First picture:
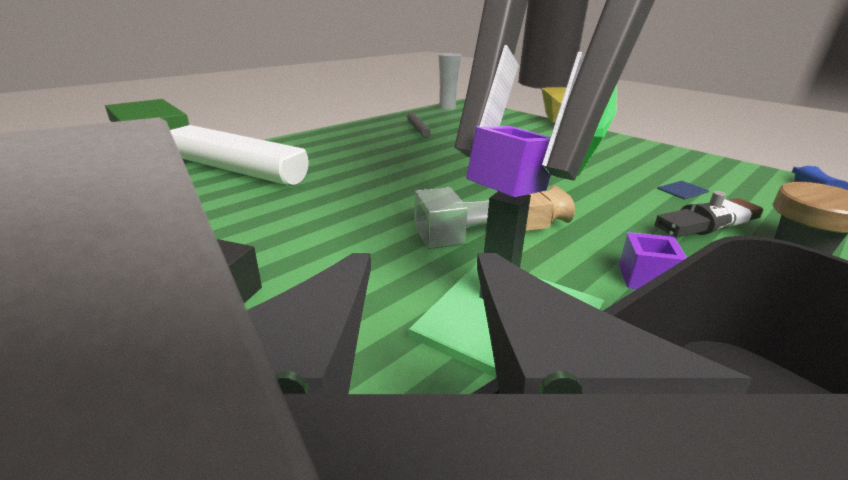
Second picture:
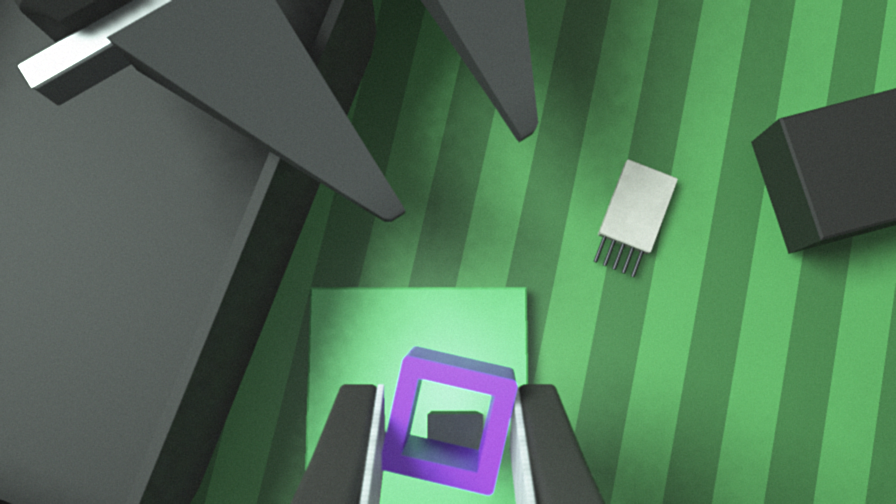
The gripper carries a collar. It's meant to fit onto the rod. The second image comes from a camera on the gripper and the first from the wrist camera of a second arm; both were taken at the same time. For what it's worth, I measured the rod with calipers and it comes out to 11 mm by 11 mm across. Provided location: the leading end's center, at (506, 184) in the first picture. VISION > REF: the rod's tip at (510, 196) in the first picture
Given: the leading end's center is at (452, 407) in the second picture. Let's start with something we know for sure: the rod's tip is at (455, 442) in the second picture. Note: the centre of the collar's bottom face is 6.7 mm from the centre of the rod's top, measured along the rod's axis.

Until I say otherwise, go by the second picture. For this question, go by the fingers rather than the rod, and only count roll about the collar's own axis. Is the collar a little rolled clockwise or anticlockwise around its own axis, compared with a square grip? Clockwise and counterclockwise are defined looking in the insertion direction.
Clockwise
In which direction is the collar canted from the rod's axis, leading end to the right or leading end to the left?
Right
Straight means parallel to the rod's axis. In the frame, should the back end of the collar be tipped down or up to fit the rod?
up
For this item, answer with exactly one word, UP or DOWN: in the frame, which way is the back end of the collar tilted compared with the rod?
DOWN
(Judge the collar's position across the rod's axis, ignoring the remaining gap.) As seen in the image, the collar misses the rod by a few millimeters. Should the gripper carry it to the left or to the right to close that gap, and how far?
To the right, 0.6 mm
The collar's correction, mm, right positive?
0.6 mm
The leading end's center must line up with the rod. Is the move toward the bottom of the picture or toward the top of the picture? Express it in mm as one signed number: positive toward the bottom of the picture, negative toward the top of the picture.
6.8
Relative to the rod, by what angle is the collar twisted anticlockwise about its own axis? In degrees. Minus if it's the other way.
-13
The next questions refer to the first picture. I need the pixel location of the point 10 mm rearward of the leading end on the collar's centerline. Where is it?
(513, 155)
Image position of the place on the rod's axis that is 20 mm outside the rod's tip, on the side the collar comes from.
(517, 140)
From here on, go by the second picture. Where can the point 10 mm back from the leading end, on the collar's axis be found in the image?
(449, 417)
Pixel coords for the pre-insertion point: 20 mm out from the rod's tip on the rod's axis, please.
(456, 449)
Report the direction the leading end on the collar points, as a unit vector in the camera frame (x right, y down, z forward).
[0.05, 0.00, 1.00]
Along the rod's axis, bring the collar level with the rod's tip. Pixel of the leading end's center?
(452, 407)
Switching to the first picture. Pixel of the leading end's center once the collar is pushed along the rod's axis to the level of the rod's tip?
(504, 203)
